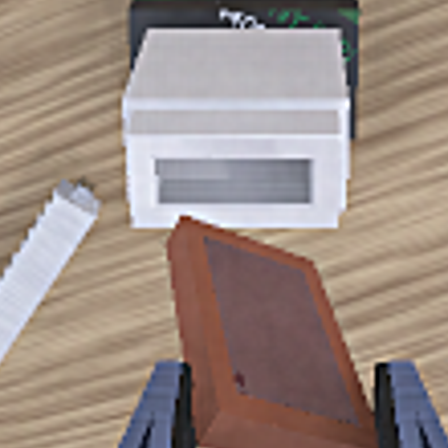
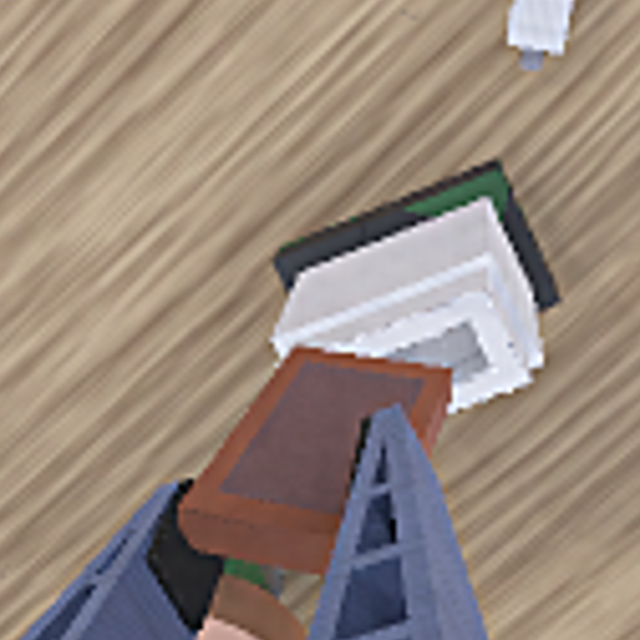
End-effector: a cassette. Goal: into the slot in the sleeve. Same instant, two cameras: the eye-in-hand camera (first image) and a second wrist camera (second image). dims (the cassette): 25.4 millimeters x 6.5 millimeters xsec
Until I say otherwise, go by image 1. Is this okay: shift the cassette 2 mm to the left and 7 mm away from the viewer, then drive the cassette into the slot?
No. That move goes the wrong way. Tilt the cassette's rear end 10.4 degrees to the left, pivoting on its tip. Twist it 27.8 degrees anticlockwise, as seen from its rear end. Shift the cassette 2 mm to the left and 7 mm toward the viewer. Then guide it straight in.
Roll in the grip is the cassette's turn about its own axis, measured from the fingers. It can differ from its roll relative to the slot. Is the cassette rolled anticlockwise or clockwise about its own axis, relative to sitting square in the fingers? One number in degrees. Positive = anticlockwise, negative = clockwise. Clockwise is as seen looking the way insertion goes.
-27.8
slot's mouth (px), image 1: (233, 184)
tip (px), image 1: (240, 252)
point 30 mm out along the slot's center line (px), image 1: (224, 278)
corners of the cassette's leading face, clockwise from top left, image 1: (181, 213), (313, 260), (296, 289), (165, 244)
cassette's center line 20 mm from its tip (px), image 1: (259, 321)
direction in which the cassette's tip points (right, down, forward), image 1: [-0.18, -0.35, 0.92]
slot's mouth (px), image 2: (403, 376)
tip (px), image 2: (372, 374)
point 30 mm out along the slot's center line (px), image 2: (393, 455)
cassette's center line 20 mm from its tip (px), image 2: (338, 434)
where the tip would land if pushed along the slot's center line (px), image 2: (377, 346)
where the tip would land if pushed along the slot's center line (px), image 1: (243, 216)
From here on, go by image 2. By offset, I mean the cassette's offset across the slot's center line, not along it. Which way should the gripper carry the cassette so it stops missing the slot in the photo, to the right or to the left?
It should carry it to the right.
